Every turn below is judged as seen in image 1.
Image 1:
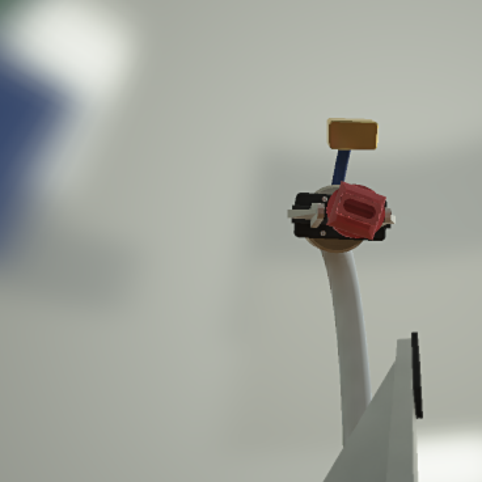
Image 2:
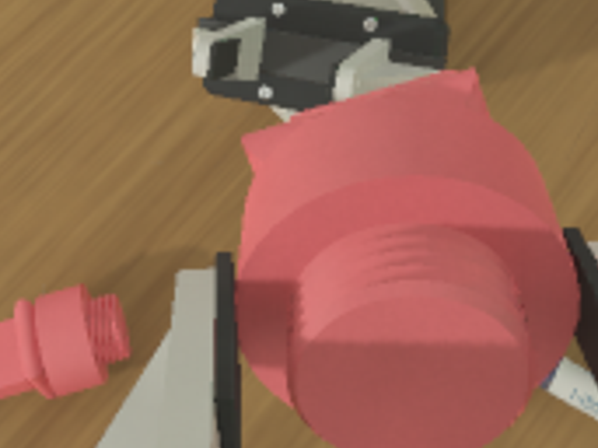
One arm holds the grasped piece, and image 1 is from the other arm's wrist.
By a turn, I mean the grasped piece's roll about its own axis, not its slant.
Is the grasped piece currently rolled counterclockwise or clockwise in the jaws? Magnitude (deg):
clockwise, 16 deg
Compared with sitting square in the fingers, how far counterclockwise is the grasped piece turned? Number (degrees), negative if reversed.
-16
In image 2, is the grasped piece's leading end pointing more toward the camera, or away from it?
away
